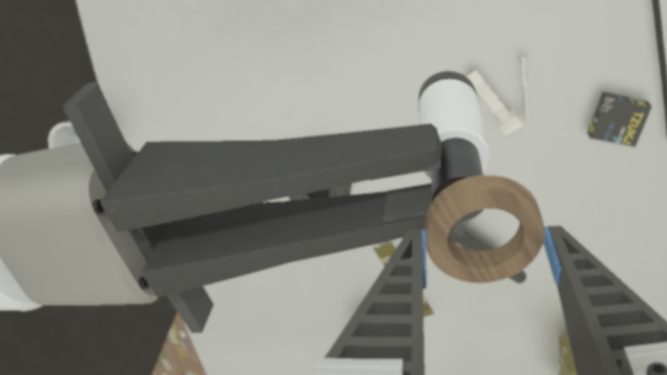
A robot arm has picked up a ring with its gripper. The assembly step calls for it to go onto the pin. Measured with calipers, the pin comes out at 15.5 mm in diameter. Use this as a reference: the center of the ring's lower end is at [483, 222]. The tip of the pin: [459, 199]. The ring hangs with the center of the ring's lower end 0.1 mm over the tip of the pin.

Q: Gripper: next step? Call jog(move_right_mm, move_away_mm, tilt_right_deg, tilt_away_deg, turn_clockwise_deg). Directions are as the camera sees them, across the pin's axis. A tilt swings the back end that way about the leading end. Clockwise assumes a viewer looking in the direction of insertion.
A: jog(-5.6, -9.0, 0, 0, 0)
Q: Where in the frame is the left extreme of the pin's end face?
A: [432, 203]
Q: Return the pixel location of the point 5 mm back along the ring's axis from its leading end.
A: [484, 233]
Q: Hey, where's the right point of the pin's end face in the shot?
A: [487, 195]
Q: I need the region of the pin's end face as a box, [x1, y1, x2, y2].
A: [432, 176, 487, 221]
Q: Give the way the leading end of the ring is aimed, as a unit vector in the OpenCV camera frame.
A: [0.03, -0.40, 0.92]
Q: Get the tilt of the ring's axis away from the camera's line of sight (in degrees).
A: 38 deg
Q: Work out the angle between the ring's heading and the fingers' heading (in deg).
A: 3 deg
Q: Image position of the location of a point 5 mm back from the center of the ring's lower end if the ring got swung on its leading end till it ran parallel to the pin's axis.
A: [484, 233]
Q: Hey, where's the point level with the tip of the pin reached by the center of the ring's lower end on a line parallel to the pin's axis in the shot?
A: [483, 222]
